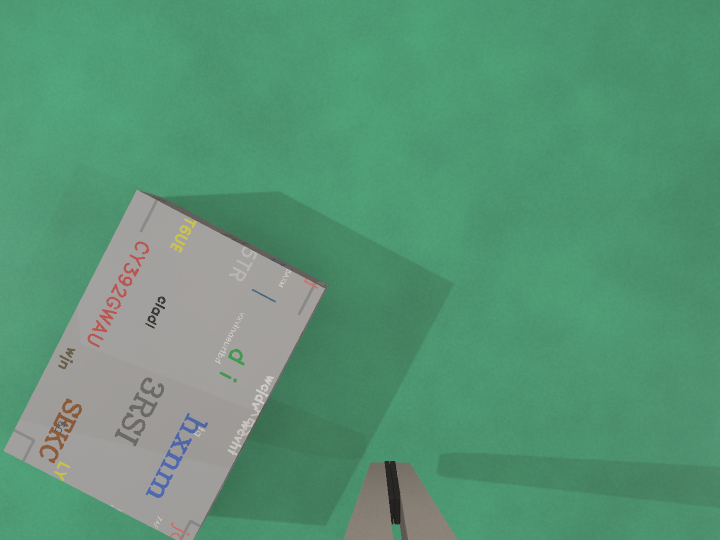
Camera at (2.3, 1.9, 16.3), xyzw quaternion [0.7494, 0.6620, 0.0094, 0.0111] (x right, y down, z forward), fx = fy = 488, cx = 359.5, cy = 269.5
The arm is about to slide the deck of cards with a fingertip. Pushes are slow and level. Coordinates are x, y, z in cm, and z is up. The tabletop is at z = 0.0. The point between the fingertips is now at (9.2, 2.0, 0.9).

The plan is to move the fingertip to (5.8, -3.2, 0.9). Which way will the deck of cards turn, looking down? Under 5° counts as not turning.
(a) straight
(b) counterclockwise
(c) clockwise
a
